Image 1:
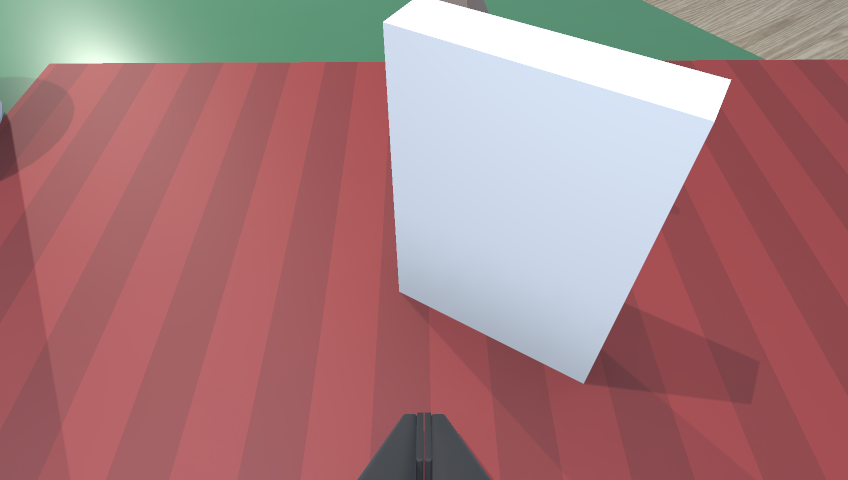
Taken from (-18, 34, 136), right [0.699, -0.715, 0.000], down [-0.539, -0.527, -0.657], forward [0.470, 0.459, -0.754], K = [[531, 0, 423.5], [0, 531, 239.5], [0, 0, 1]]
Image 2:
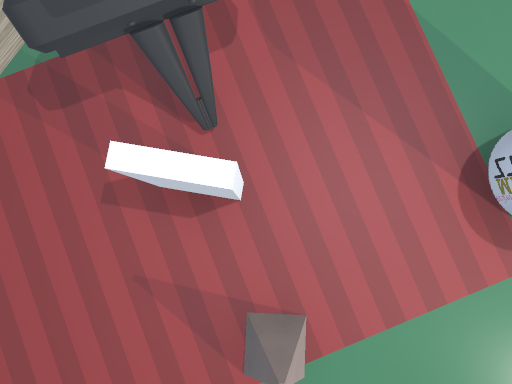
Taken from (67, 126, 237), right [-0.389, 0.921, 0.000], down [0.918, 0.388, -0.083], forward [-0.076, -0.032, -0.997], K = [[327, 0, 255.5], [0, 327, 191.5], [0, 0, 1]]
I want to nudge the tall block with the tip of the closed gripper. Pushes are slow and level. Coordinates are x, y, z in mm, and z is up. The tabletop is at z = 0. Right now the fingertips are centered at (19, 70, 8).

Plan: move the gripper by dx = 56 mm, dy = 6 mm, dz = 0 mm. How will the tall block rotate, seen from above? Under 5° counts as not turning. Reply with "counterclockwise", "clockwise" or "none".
counterclockwise
